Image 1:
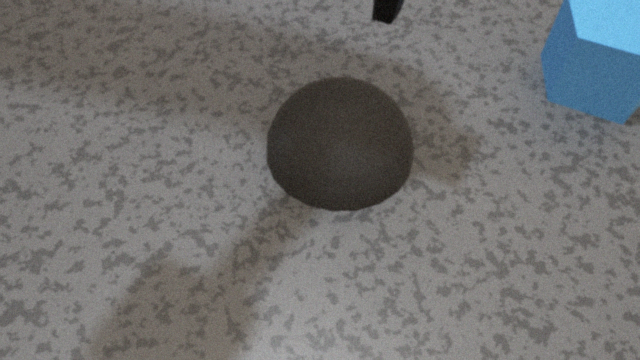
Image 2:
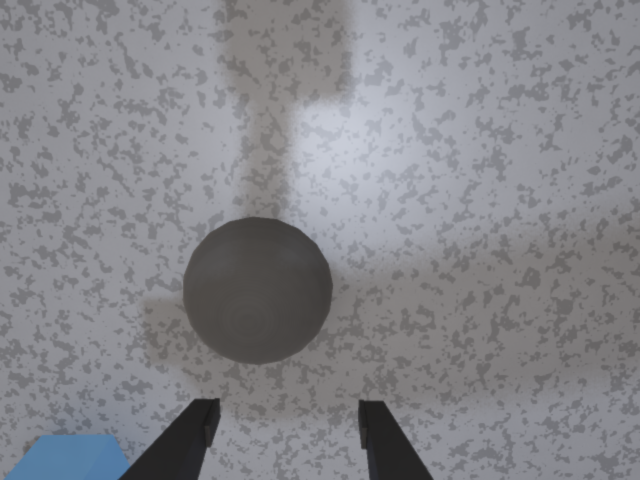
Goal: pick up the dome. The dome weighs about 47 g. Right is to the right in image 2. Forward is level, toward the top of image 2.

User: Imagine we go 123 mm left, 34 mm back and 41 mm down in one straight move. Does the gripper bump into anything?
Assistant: No
